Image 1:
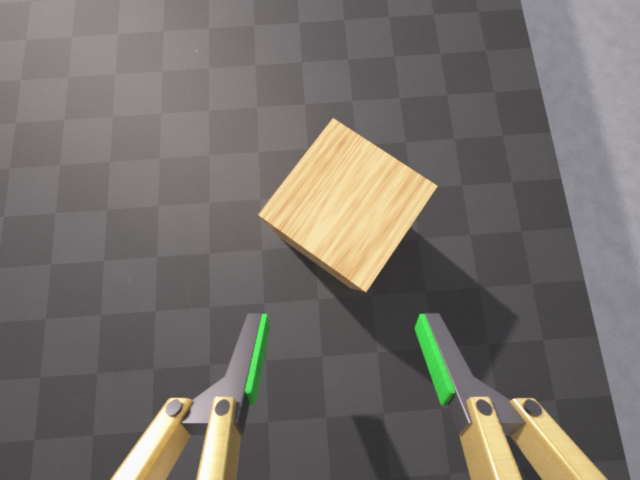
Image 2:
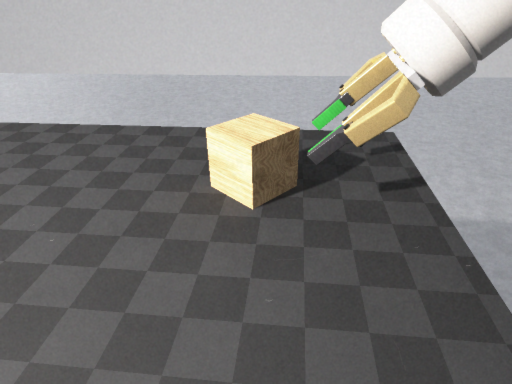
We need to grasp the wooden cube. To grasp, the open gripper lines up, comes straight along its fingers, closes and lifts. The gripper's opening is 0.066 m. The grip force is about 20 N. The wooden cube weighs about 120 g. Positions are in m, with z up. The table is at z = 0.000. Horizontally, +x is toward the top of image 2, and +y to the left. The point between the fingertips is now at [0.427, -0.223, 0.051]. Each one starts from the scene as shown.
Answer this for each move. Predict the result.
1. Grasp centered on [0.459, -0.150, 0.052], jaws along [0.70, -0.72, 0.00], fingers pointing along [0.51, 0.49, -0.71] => It's held firmly, and lifts cleanly.
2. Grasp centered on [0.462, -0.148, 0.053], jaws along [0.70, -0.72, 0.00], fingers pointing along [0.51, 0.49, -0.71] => It's held firmly, and lifts cleanly.
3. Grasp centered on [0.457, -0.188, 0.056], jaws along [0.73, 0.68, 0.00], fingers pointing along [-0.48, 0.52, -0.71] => It's held firmly, and lifts cleanly.
